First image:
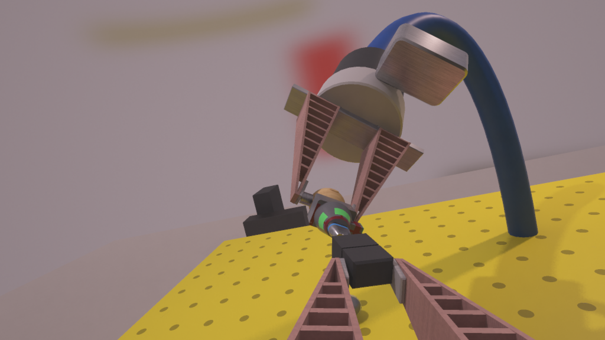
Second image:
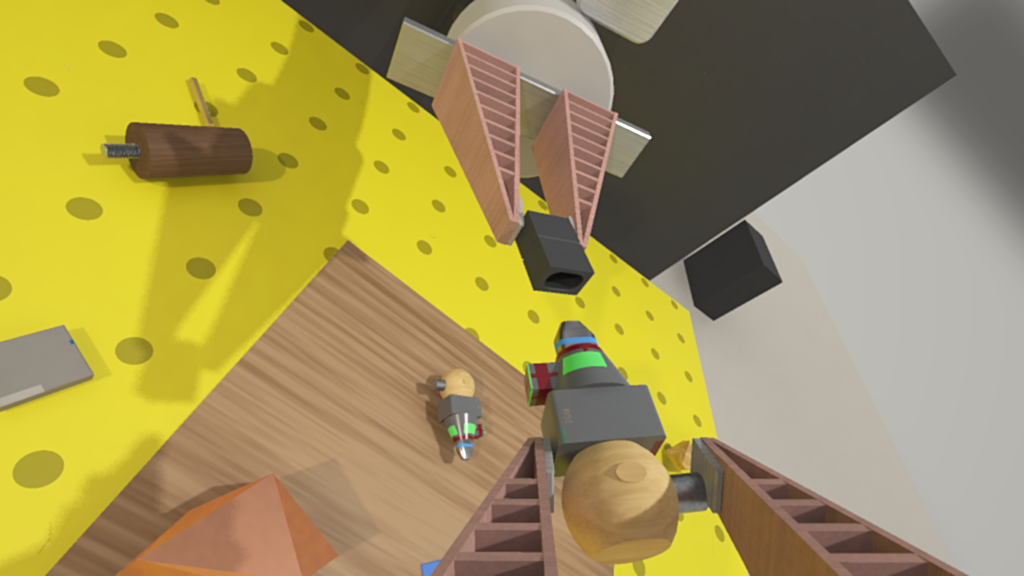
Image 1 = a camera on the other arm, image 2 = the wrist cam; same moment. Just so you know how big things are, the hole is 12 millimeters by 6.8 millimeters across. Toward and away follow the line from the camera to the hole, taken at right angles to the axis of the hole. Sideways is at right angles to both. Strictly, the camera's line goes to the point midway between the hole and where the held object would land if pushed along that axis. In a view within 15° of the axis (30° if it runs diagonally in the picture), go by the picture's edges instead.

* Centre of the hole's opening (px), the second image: (564, 281)
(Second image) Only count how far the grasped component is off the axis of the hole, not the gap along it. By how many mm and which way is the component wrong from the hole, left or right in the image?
2.9 mm left
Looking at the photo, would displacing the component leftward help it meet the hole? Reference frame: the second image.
No
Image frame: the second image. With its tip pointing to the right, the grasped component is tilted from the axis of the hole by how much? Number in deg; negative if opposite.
5
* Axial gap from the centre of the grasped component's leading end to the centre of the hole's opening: 13.7 mm
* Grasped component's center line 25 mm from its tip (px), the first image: (333, 218)
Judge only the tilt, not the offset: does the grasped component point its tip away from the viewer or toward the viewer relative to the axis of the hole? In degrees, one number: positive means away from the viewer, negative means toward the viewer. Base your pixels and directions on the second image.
7
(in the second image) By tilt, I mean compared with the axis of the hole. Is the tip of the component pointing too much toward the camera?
No
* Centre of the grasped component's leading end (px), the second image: (570, 324)
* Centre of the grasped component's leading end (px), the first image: (342, 237)
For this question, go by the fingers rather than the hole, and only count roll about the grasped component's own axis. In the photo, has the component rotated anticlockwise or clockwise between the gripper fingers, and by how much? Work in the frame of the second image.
It has rotated 6° clockwise between the fingers.
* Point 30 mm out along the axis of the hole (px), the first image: (327, 222)
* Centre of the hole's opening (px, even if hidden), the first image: (348, 245)
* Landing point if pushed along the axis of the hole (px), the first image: (353, 250)
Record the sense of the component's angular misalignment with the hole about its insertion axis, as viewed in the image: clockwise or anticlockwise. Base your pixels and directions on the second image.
anticlockwise
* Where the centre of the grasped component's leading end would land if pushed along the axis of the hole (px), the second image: (554, 286)
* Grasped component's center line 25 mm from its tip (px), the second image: (592, 405)
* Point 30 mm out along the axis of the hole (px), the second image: (601, 372)
